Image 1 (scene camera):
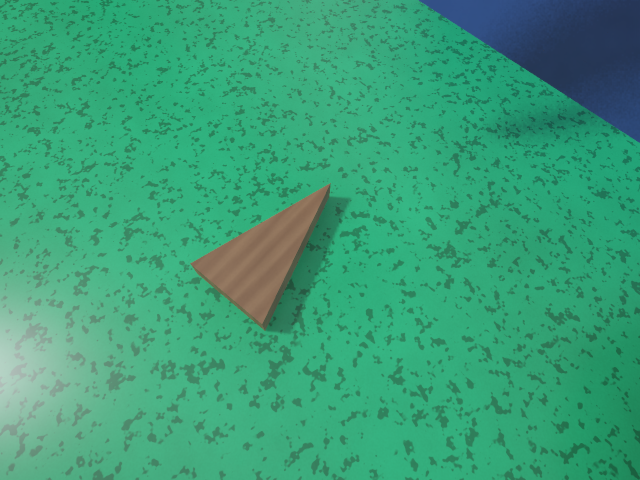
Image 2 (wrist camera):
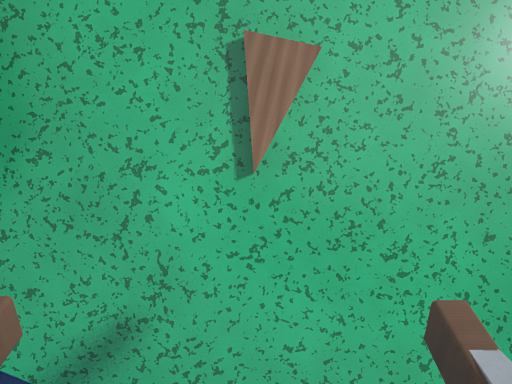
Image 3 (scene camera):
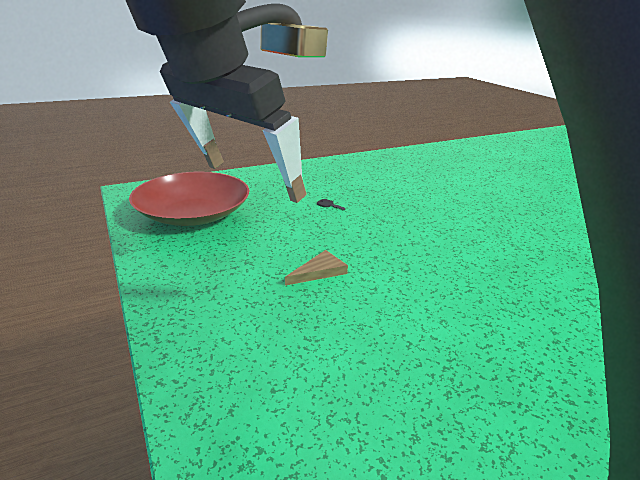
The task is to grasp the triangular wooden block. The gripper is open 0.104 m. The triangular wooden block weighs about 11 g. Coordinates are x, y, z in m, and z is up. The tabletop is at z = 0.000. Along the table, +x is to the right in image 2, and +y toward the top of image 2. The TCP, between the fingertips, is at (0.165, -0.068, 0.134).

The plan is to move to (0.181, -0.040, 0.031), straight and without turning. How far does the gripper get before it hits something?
All the way

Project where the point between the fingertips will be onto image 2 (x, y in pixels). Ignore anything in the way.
(273, 186)

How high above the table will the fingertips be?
0.031 m

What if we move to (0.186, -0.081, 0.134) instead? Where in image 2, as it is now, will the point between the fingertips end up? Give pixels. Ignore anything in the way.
(302, 369)

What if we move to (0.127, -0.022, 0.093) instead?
(120, 143)
